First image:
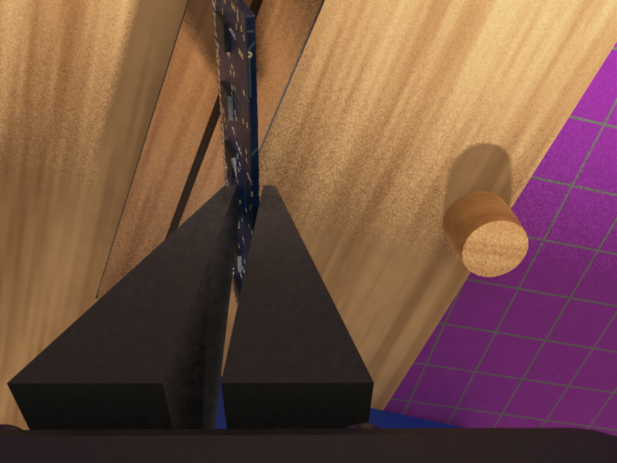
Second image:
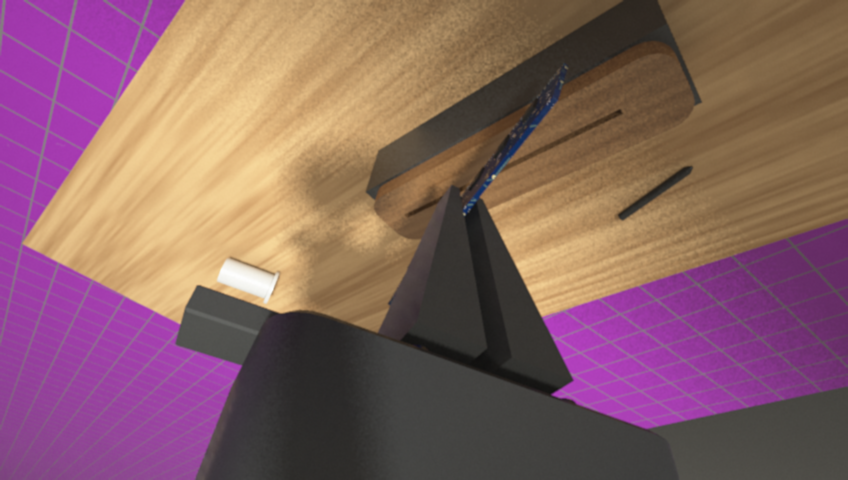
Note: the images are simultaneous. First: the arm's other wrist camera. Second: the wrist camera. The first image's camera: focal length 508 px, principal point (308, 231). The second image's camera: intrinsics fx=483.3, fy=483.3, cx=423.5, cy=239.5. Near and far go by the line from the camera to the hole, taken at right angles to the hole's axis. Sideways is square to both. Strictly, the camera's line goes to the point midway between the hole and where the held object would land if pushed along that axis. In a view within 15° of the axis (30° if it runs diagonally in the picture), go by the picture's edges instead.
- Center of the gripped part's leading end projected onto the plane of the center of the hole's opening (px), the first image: (229, 154)
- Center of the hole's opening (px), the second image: (498, 171)
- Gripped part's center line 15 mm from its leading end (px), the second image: (471, 192)

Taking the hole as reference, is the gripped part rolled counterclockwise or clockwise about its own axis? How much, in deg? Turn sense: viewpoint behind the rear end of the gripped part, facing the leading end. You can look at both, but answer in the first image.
24° counterclockwise

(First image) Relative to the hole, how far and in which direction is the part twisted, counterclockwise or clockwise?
It's twisted 24° counterclockwise.
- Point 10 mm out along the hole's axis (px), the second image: (497, 189)
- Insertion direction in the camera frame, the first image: [-0.04, -0.49, 0.87]
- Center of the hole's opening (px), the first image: (201, 151)
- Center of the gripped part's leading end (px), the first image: (226, 163)

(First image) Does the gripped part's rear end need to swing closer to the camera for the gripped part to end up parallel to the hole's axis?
Yes

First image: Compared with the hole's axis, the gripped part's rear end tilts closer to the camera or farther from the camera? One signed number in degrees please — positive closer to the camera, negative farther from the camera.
-2
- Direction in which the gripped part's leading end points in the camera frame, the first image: [-0.30, -0.59, 0.75]
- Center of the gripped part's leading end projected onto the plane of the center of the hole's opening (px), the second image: (482, 161)
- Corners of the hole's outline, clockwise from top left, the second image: (406, 213), (615, 111), (618, 116), (410, 216)

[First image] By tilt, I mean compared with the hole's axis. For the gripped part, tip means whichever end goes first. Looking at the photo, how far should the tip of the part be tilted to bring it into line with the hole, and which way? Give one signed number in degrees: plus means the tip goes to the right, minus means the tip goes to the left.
18°

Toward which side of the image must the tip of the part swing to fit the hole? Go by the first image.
Right
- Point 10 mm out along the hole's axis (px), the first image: (195, 165)
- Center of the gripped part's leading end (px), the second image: (481, 173)

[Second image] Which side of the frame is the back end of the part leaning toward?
Left

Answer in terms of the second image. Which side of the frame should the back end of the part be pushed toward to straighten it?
Right
